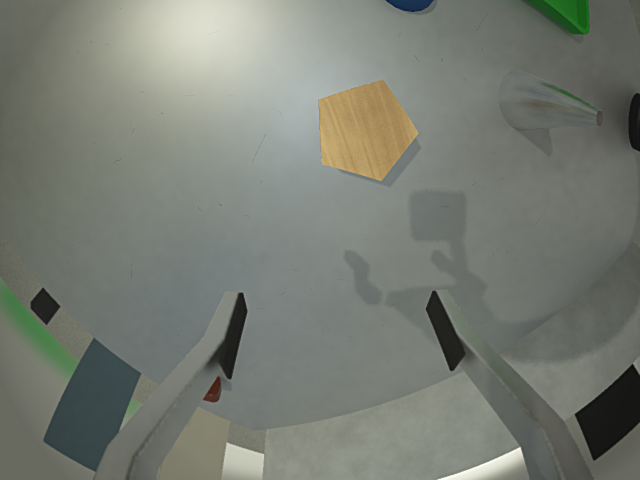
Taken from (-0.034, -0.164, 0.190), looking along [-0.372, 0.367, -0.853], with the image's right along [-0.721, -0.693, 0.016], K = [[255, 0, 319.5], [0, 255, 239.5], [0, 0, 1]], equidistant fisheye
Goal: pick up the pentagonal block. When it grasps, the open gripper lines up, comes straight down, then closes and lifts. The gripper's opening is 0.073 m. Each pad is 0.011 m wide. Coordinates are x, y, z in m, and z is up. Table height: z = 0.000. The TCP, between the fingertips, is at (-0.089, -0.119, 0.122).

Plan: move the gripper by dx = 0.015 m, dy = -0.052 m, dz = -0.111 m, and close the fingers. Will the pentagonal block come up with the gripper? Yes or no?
Yes

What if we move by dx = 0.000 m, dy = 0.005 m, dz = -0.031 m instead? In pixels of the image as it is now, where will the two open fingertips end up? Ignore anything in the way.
(253, 261) and (399, 262)

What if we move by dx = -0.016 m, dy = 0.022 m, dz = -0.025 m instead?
(257, 302) and (394, 302)
